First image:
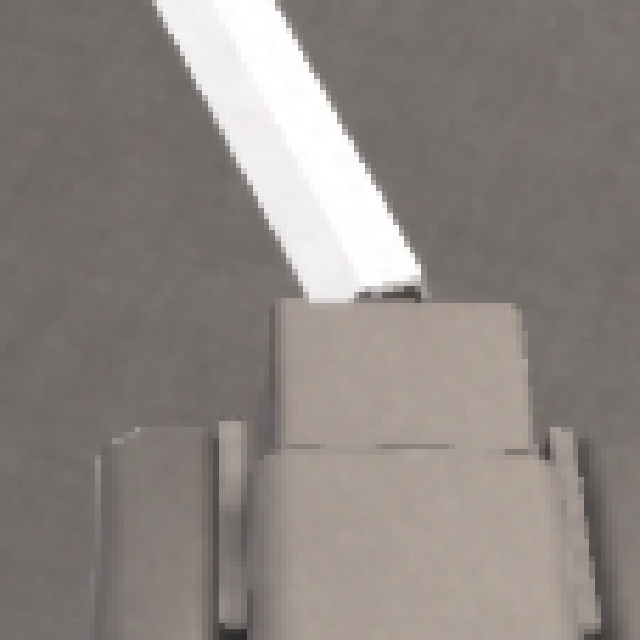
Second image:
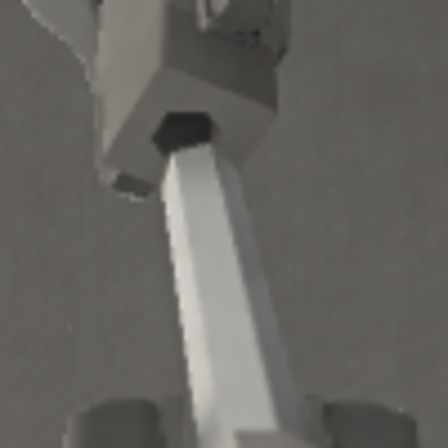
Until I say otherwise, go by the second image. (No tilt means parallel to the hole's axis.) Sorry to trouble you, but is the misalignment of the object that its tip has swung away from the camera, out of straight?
Yes
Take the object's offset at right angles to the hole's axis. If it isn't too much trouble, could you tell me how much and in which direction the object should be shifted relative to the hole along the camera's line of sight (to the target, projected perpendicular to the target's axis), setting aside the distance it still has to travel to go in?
0.8 mm toward the camera
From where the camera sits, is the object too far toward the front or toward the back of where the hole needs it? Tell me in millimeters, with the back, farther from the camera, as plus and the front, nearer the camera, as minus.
+0.8 mm
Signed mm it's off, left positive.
-1.4 mm
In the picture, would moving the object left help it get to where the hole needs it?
Yes
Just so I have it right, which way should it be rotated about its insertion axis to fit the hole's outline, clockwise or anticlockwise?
Clockwise
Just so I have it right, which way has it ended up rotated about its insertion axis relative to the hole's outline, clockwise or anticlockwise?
Anticlockwise
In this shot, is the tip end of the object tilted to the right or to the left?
It's tilted to the left.
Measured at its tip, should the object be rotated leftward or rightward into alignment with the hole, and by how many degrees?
Rightward, 3.8°
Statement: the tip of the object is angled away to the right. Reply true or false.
false
